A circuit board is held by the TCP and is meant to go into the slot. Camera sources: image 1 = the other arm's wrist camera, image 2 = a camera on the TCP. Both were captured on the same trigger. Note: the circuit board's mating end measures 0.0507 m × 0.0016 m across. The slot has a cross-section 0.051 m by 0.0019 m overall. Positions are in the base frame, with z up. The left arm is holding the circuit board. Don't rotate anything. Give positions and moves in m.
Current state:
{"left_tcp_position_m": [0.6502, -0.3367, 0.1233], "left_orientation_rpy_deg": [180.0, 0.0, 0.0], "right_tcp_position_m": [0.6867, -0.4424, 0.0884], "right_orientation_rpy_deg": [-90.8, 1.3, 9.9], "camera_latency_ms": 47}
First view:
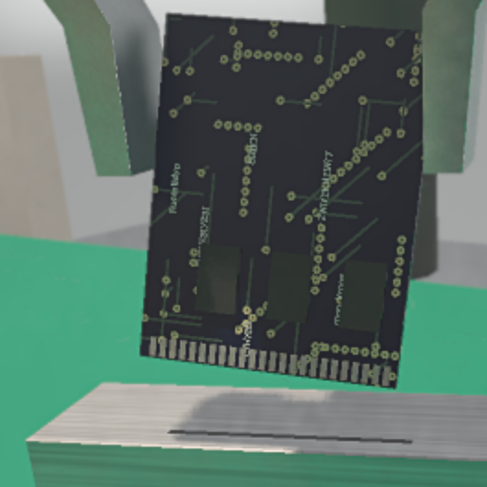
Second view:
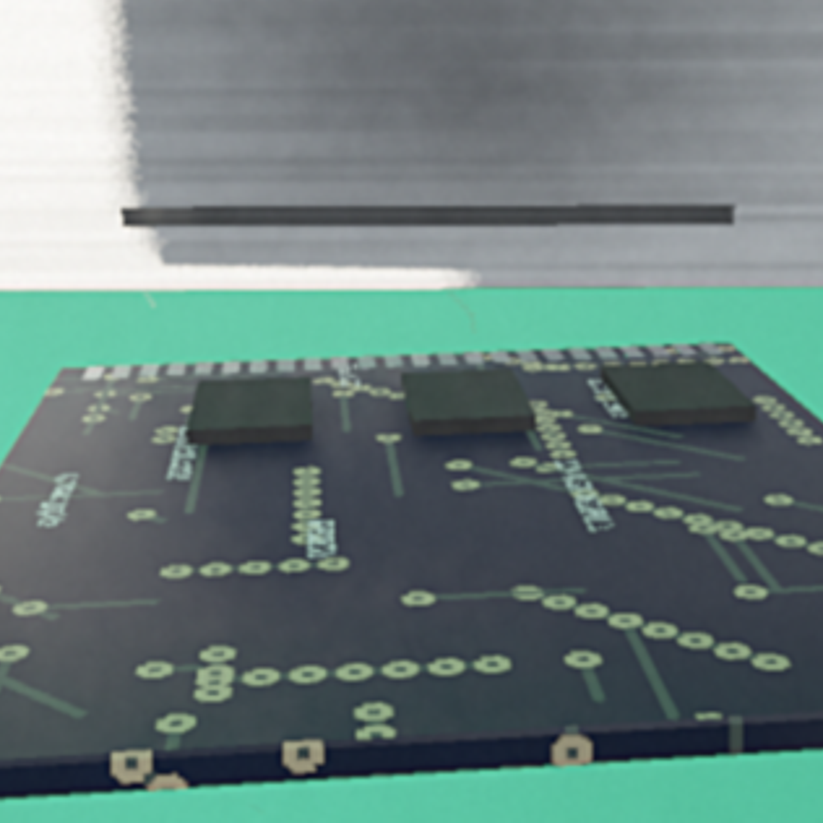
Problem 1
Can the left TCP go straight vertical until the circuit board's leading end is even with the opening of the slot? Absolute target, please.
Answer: [0.6502, -0.3367, 0.1081]
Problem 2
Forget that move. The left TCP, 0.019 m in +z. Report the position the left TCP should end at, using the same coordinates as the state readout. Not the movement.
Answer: [0.6502, -0.3367, 0.1423]
